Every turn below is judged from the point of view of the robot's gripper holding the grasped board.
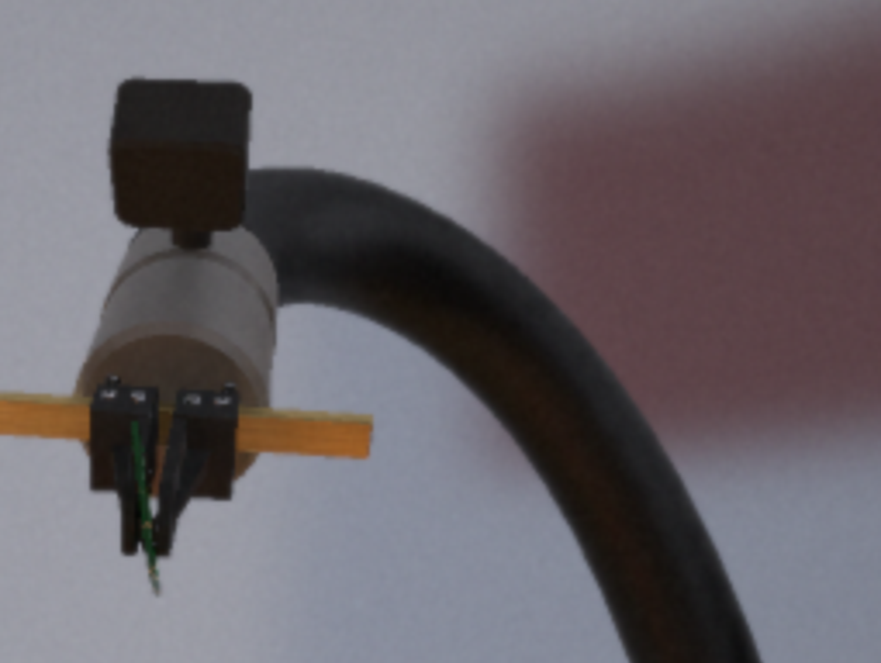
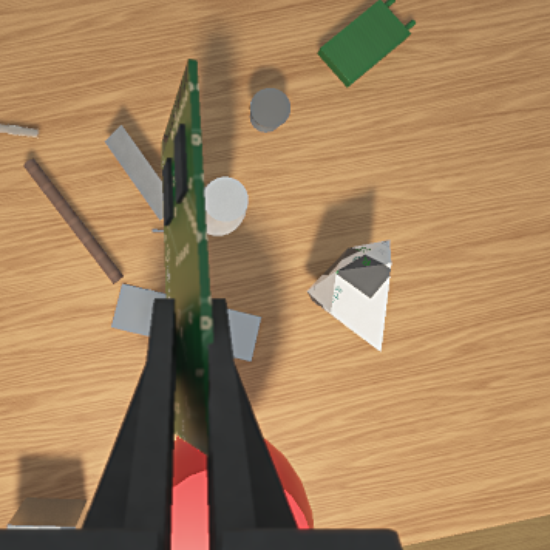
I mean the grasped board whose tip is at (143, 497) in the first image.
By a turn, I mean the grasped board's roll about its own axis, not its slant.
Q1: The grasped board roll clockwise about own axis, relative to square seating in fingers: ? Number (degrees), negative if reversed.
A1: 12

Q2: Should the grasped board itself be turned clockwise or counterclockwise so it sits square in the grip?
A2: counterclockwise
